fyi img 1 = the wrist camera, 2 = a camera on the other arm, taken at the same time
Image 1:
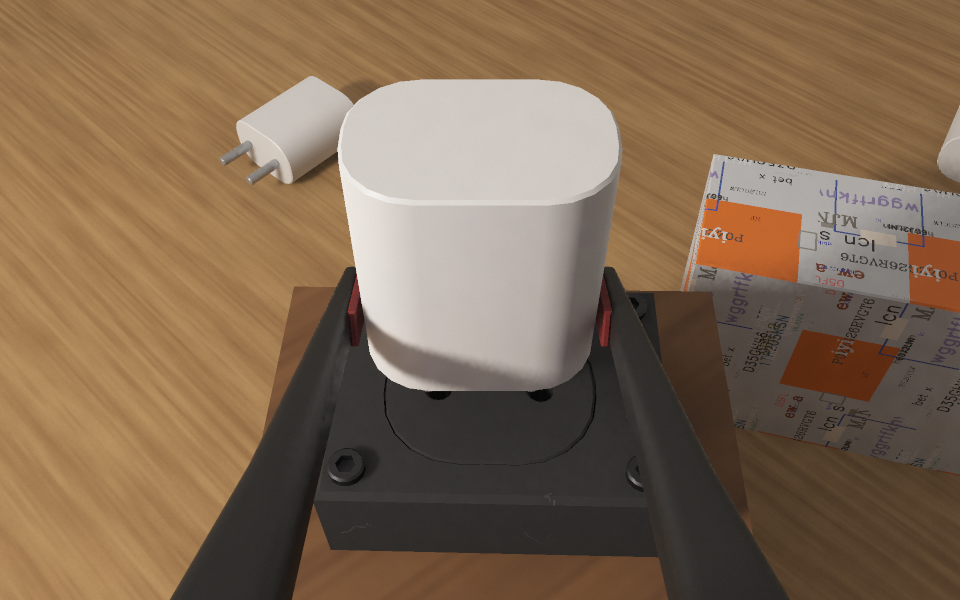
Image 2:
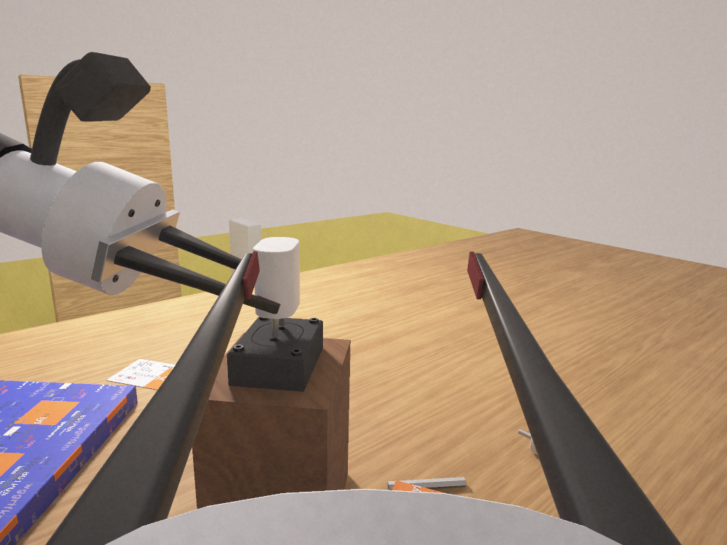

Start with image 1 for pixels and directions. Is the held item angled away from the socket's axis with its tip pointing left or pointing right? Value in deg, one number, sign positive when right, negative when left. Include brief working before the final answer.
Tip at [479, 383]
50 mm back along its center line: [479, 187]
If it were straight, that would be at [472, 188]
The difference has a component of 7.1 px right
At about 7.06 px/mm, that's 7.1 / 7.06 = 1.0 mm
Its top leans asin(1.0 / 50) = 1° that way, so its tip points left
=> -1
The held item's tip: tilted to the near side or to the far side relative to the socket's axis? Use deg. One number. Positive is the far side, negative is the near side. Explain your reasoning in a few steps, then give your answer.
Tip at [479, 383]
50 mm back along its center line: [479, 187]
If it were straight, that would be at [472, 188]
The difference has a component of 0.9 px to the far side
At about 4.94 px/mm, that's 0.9 / 4.94 = 0.2 mm
Its top leans asin(0.2 / 50) = 0° that way
=> 0
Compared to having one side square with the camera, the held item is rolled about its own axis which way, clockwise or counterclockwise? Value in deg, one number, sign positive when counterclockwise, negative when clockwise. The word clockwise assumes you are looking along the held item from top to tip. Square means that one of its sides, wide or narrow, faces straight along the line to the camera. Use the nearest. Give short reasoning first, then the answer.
Across its tip, its midline runs from [417, 383] to [542, 383]
Square to the camera, that would run from [417, 383] to [542, 383]
So it's rolled about 0°
=> 0
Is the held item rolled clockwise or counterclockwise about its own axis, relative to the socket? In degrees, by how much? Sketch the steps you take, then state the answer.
Across its tip, its midline runs from [417, 383] to [542, 383]
Matched to the socket, that would run from [417, 381] to [542, 385]
So it's rolled about 2° counterclockwise
=> counterclockwise, 2°
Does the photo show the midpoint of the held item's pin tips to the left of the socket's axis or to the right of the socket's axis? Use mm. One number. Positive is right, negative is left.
-1.8
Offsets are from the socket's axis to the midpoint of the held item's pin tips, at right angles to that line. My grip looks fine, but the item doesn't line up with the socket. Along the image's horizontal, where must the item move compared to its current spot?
To the right of it.
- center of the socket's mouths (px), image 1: [489, 388]
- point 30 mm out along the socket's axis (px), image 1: [487, 286]
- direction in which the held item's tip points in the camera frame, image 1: [0.00, 0.63, 0.78]
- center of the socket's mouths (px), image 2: [278, 333]
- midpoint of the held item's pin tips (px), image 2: [278, 330]
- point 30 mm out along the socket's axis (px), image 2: [277, 290]
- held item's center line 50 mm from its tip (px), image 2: [277, 258]
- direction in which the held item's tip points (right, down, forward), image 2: [-0.03, 0.95, 0.31]
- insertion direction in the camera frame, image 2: [-0.03, 0.96, 0.29]
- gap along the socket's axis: 1.6 mm
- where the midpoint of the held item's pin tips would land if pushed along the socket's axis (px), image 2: [278, 332]
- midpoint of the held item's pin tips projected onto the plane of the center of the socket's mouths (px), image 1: [480, 387]
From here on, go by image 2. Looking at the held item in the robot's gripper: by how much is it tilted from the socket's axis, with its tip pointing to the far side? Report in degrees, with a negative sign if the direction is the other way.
+1
